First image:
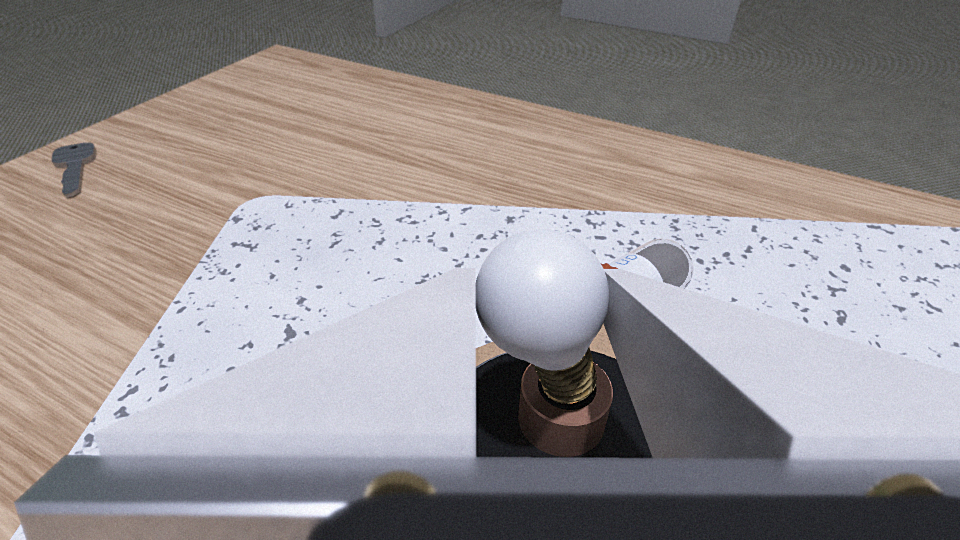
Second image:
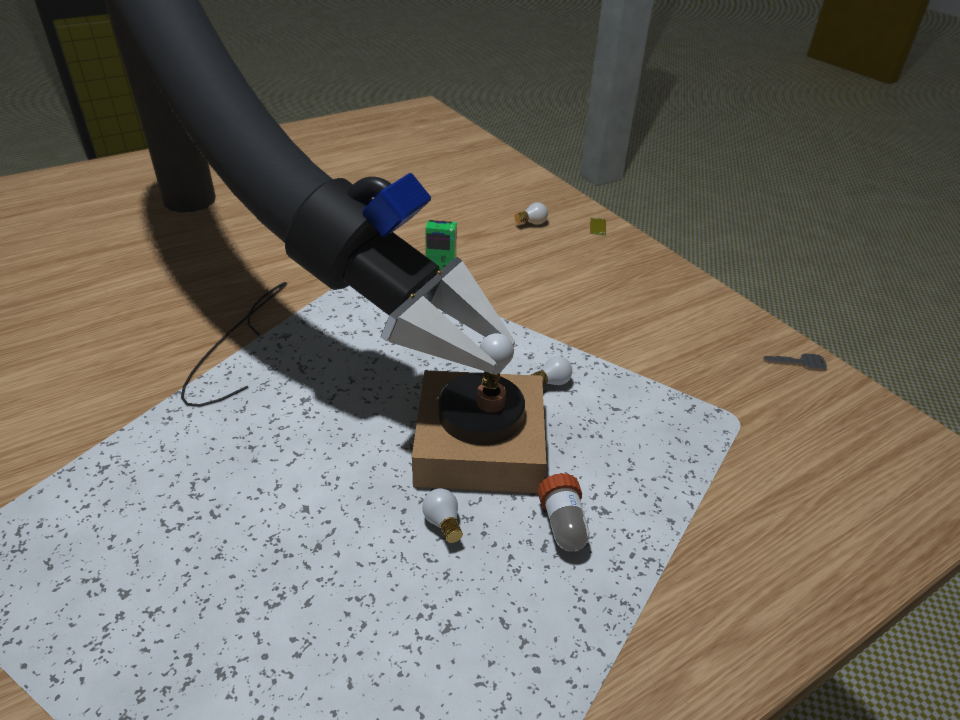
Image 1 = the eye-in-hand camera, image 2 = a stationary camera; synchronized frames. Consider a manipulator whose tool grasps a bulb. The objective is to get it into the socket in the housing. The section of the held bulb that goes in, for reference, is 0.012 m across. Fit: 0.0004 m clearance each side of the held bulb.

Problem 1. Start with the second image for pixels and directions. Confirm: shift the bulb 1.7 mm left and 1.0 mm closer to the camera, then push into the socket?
No. That move goes the wrong way. Swing the bulb's tail end 7° left and 17° closer to the camera, pivoting on its leading end. Shift the bulb 1.7 mm right and 1.0 mm closer to the camera. Then push it straight in.
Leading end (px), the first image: (569, 381)
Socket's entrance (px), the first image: (567, 385)
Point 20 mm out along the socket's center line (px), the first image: (578, 321)
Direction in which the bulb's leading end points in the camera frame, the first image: [0.30, 0.71, 0.64]
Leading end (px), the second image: (489, 385)
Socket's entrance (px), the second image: (491, 390)
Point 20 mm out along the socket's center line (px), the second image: (493, 369)
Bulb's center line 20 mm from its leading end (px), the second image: (494, 359)
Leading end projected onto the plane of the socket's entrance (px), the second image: (489, 389)
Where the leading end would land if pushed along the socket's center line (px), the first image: (567, 393)
